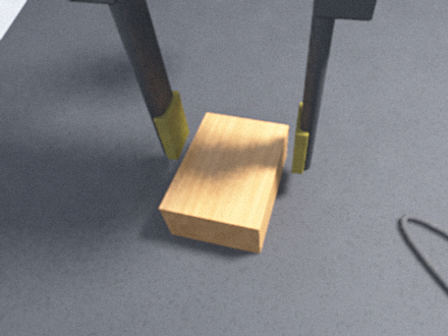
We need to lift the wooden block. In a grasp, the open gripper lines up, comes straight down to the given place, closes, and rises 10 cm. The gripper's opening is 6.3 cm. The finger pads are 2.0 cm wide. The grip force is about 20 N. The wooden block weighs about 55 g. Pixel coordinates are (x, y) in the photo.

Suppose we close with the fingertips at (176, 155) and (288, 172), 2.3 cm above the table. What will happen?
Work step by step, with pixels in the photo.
Way in: clear.
The fingers overlap it by 0.3 cm from their tips.
Width at the pads: 4.9 cm
Once gripped, the pads press on it head-on.
Weight: about 55 g
Center of mass: (231, 178), 0.2 cm horizontally from the middle of where it's gripped
The pads can hold that.
Answer: It's held firmly, and lifts cleanly.
